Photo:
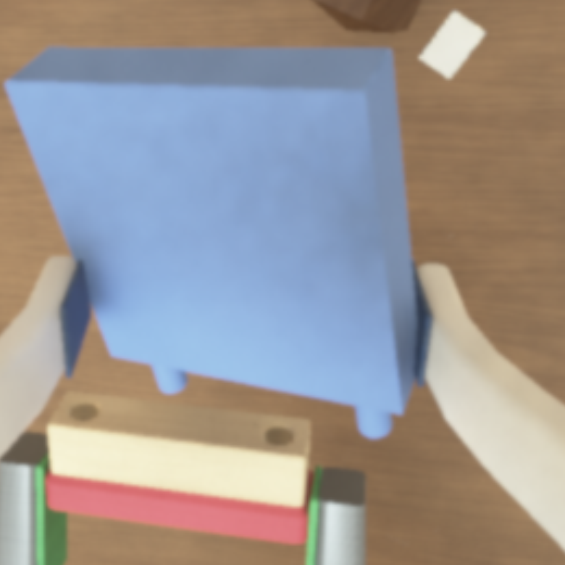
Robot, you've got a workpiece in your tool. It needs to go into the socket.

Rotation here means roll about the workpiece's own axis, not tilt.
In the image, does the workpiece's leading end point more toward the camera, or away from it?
Away
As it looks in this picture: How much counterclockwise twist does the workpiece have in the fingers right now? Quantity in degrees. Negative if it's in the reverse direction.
-23
